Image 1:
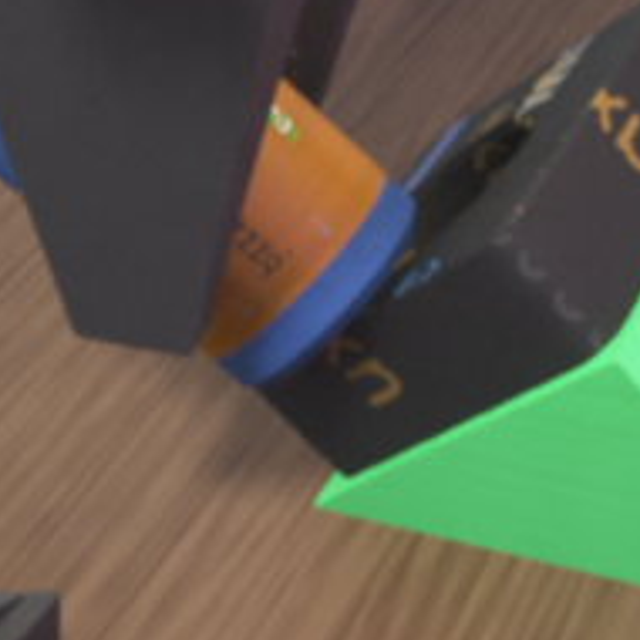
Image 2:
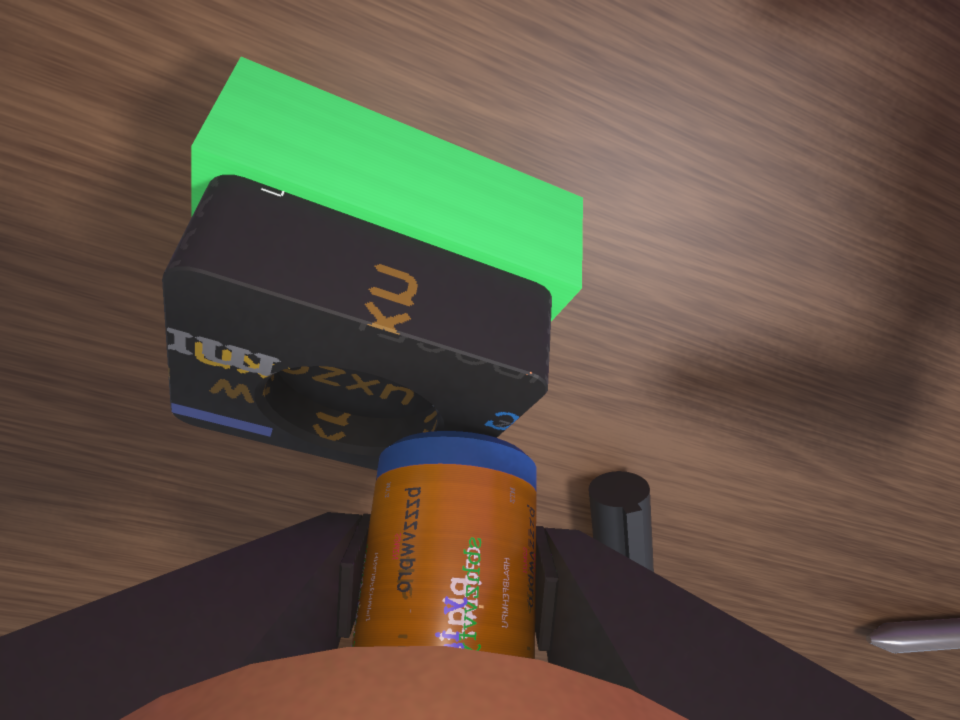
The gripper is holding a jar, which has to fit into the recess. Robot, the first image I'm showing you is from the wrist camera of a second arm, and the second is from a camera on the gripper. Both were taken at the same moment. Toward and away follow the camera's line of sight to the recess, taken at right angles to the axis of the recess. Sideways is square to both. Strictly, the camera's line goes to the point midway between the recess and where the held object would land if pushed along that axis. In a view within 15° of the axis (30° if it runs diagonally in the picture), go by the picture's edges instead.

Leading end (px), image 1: (338, 300)
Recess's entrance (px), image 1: (435, 201)
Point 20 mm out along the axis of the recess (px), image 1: (338, 97)
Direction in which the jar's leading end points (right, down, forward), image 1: [0.68, 0.68, 0.29]
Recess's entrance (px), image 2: (350, 416)
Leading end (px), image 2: (458, 457)
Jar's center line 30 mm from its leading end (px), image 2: (446, 611)
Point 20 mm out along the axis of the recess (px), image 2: (327, 514)
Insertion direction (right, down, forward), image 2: [0.10, -0.84, 0.54]
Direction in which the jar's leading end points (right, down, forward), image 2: [0.06, -0.87, 0.49]
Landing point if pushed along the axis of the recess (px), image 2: (459, 448)
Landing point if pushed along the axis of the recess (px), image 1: (348, 311)
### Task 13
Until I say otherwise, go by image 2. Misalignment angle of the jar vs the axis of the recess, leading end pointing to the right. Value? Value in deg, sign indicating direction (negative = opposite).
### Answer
-3
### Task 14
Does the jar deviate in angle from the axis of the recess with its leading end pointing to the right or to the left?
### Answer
Left
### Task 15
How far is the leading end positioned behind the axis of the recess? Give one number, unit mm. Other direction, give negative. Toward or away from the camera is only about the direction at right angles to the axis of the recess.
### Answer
6
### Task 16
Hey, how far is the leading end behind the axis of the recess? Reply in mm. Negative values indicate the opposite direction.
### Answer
6
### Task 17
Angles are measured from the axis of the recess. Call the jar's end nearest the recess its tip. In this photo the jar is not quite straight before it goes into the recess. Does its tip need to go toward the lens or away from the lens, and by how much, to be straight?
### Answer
Away from the lens, 3°
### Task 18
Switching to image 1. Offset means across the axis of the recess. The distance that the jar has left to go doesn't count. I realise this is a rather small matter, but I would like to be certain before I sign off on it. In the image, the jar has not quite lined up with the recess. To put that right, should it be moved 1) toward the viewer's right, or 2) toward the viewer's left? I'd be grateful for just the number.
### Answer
1
